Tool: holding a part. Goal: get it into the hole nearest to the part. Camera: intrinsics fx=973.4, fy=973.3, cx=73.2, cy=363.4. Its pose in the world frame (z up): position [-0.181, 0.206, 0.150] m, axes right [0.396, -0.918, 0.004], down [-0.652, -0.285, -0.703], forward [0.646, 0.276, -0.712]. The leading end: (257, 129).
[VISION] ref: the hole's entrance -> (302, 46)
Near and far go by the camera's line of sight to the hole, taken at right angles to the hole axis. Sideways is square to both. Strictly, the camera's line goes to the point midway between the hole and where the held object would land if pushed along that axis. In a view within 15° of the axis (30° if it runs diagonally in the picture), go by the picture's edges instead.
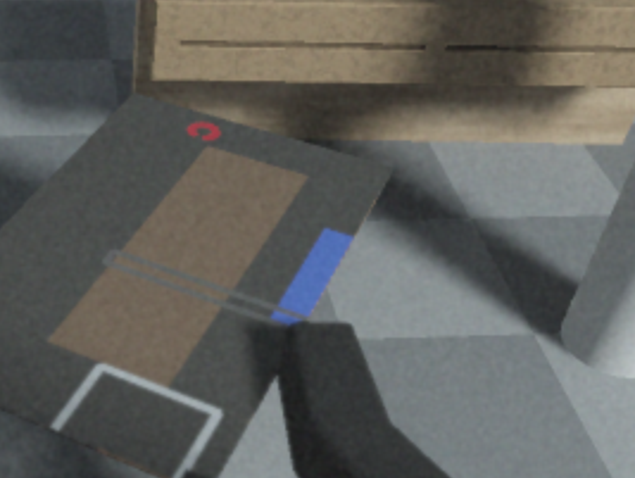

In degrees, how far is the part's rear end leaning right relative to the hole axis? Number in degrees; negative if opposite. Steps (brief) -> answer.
Leading end at (257, 129)
50 mm back along its center line: (143, 276)
If it were straight, that would be at (291, 300)
The difference has a component of 136.7 px left
At about 6.23 px/mm, that's 136.7 / 6.23 = 21.9 mm
Its rear end leans asin(21.9 / 50) = 26° that way, so its leading end points right
So: -26

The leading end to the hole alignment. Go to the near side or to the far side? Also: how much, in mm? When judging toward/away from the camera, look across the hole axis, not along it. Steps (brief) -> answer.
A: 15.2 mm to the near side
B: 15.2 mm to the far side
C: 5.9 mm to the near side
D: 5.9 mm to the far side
Leading end at (257, 129), hole at (302, 46)
Gap along the axis ≈ 36.3 mm
Pushed straight in, it lands at (239, 40)
Its miss has a component of 24.3 px to the near side
Scale that way ≈ 4.09 px/mm
Offset = 24.3 / 4.09 = 5.9 mm
So: D

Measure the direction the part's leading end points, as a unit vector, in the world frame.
[0.99, -0.10, 0.01]

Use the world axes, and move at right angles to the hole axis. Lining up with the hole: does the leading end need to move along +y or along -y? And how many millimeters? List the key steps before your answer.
Move right ≈ 12.8 mm, along [0.35, -0.87, 0.36]
Move to the far side ≈ 6.0 mm, along [0.13, -0.33, -0.93]
y: 12.8 × -0.87 + 6.0 × -0.33 = -13.1 mm
So: -y, 13.1 mm

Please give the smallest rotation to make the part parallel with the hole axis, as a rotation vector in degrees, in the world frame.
[0, 1, 28]
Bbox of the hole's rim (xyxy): [183, 41, 421, 50]
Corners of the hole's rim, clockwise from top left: (184, 41), (421, 45), (420, 50), (183, 47)
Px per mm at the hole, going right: 4.7
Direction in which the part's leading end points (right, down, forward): [0.49, -0.63, 0.61]
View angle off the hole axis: 29 degrees
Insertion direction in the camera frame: [0.02, -0.71, 0.70]
